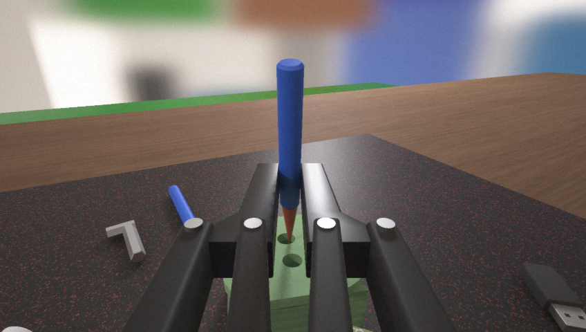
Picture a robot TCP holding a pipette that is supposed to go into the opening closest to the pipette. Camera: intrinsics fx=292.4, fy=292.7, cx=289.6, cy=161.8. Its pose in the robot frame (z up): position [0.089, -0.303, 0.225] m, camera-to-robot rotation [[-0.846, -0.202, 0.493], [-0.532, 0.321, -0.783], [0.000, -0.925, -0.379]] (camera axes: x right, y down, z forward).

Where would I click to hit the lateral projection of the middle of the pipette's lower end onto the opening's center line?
[286, 237]
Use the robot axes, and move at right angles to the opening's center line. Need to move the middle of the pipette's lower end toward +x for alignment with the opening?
Yes
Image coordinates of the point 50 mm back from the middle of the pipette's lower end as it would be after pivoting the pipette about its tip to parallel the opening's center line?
[289, 143]
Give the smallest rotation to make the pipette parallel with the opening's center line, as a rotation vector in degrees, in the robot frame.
[14, 9, 0]
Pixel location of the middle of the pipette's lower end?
[289, 239]
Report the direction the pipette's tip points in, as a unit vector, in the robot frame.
[0.15, -0.24, -0.96]
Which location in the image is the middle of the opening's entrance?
[286, 238]
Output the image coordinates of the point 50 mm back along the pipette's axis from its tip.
[289, 159]
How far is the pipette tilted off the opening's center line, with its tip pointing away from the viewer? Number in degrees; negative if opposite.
16.5
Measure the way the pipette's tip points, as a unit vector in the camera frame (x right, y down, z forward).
[0.00, 0.78, 0.63]
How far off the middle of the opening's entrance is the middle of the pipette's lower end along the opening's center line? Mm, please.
0.4 mm
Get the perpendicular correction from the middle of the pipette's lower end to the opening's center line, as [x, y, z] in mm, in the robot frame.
[2.3, -0.4, 0.0]
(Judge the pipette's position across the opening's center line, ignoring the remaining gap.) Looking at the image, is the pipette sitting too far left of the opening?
No
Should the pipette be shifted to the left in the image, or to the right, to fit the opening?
It should be shifted to the left.
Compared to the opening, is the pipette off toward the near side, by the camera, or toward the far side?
Toward the near side, 1.5 mm.
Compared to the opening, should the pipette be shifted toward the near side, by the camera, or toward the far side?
Toward the far side, 1.5 mm.
